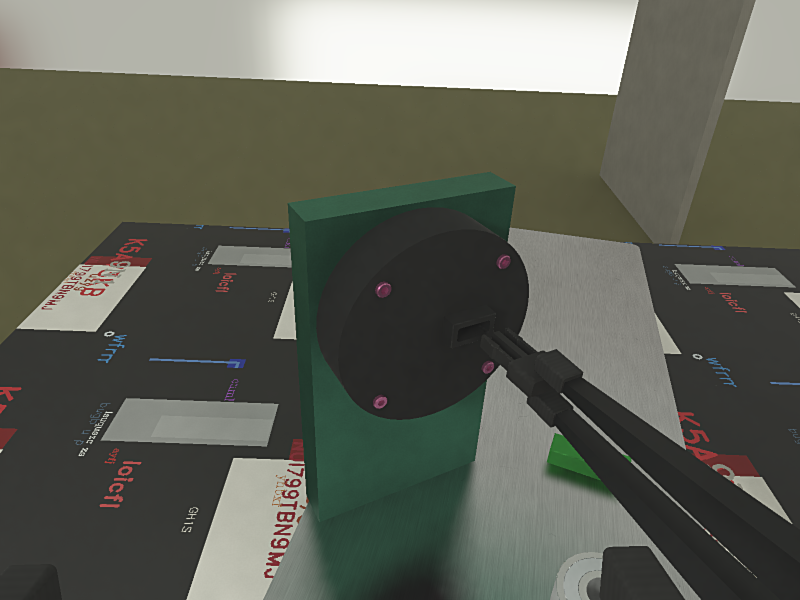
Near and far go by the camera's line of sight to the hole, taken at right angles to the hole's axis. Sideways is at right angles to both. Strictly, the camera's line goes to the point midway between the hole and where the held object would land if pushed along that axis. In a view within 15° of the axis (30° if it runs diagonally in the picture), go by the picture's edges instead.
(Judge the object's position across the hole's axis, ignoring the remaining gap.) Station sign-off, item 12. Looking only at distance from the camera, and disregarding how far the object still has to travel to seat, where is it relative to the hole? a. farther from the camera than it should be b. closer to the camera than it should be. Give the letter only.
a

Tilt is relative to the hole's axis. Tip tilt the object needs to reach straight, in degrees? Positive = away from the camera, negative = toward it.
+3°

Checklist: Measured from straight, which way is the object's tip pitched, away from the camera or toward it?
The tip is pitched 3° toward the camera.

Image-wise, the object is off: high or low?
High

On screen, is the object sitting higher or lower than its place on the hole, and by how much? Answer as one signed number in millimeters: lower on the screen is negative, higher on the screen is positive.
+4 mm

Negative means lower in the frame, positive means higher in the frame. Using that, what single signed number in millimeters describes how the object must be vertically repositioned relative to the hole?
-4 mm
